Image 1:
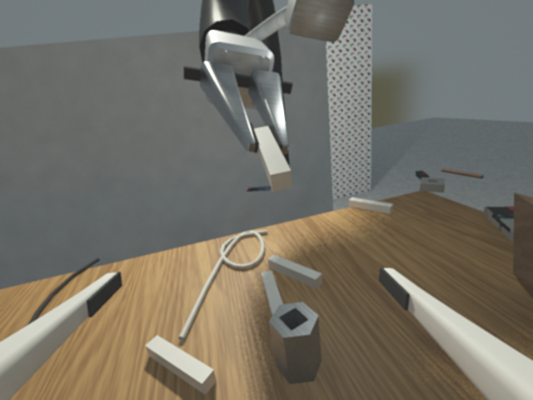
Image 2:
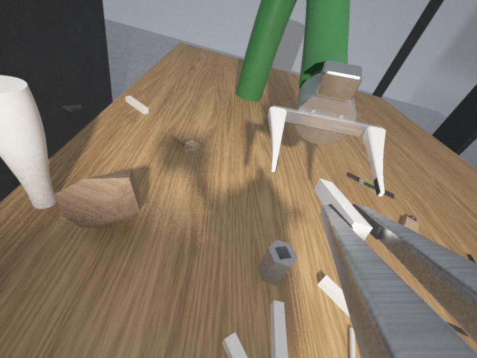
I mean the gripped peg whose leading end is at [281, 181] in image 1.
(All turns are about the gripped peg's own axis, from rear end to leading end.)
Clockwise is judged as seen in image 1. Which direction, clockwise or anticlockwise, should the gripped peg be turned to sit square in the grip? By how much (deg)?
18 deg clockwise
